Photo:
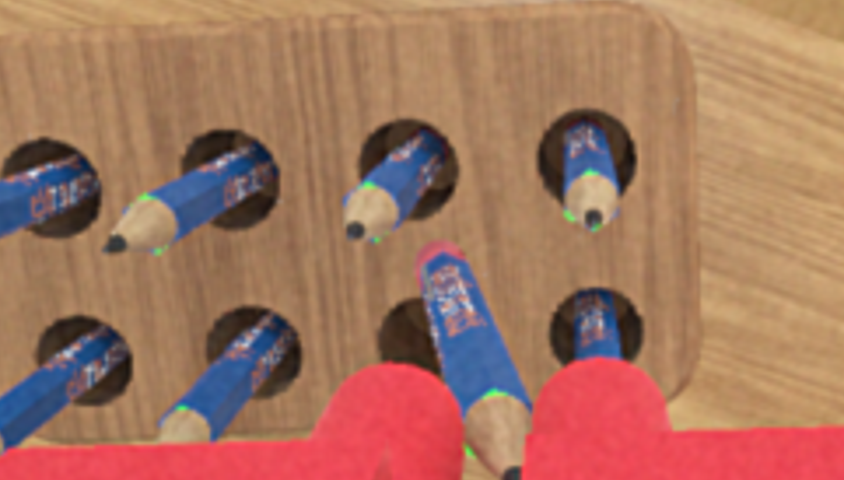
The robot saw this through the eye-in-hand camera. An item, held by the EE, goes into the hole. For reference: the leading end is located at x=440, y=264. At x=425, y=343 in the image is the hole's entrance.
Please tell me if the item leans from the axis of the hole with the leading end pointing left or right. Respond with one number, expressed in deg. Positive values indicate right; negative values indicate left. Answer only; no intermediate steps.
-9
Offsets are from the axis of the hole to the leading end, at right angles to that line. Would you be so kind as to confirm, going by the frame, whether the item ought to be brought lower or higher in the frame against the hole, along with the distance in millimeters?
Lower, 16.7 mm
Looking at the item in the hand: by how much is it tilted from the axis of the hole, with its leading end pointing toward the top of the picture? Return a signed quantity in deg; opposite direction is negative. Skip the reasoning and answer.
0
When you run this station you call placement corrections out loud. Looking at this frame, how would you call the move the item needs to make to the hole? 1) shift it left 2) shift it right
1
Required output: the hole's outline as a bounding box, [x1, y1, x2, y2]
[377, 297, 473, 389]
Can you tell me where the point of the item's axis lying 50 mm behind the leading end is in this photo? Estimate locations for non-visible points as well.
x=474, y=360
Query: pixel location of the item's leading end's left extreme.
x=420, y=265
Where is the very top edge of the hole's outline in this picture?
x=423, y=297
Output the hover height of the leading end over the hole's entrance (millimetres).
18.3 mm
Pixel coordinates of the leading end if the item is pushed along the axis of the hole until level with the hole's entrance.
x=451, y=240
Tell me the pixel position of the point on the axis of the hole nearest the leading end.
x=412, y=376
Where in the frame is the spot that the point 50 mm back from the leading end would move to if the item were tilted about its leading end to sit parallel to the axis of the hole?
x=396, y=359
